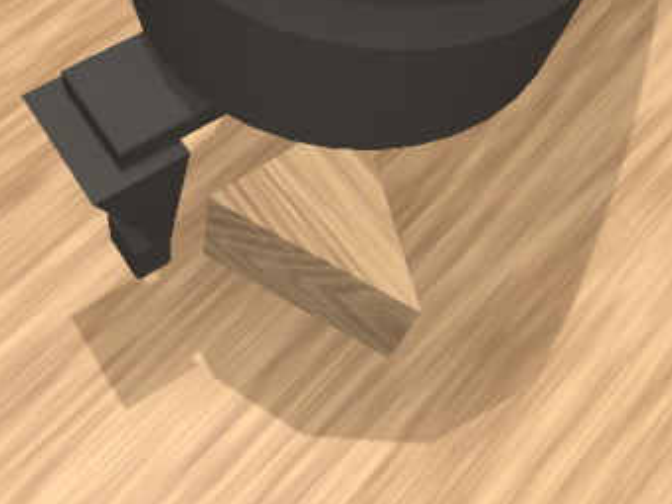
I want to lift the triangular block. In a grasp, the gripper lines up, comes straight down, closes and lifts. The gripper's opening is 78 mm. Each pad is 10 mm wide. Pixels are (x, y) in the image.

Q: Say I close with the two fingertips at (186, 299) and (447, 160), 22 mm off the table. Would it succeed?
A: Yes
